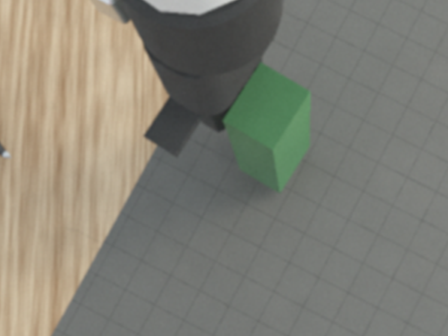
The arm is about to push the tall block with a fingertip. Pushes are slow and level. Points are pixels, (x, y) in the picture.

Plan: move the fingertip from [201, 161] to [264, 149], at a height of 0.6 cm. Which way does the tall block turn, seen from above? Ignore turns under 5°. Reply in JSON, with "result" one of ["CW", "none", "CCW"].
{"result": "none"}
